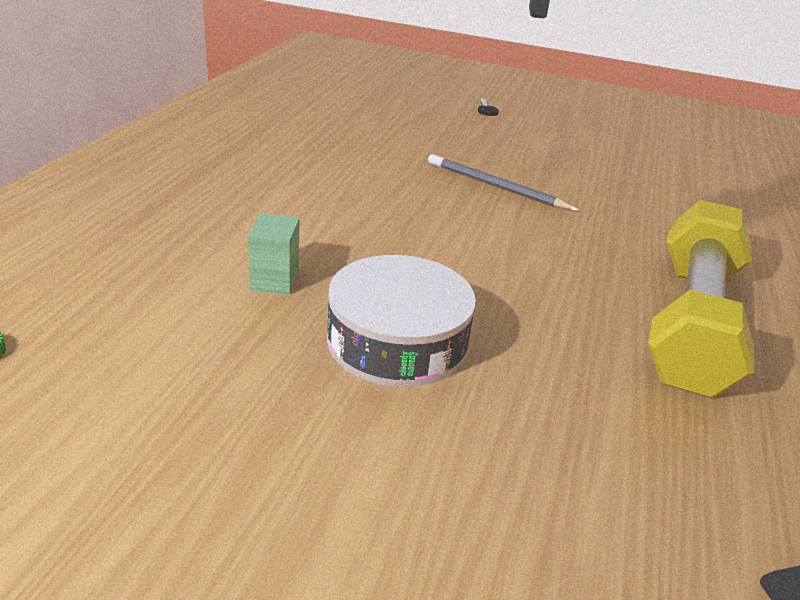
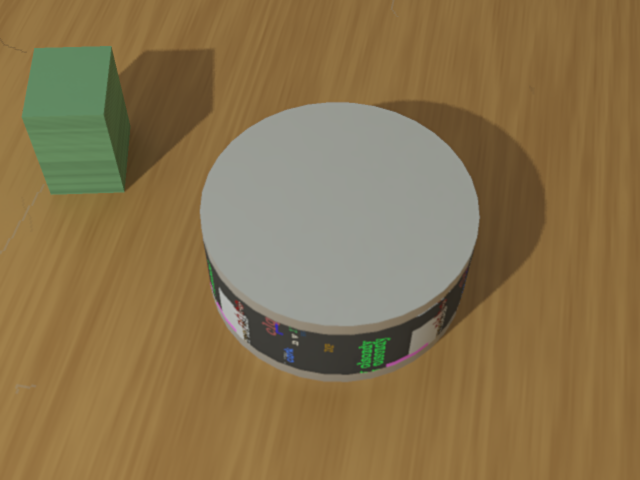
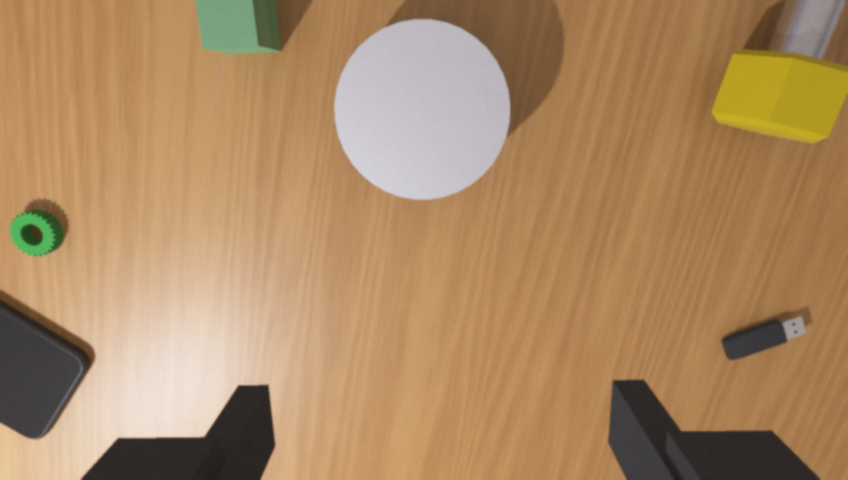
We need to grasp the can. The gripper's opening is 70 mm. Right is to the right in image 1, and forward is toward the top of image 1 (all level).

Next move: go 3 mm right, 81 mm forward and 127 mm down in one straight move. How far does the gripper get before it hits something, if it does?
All the way
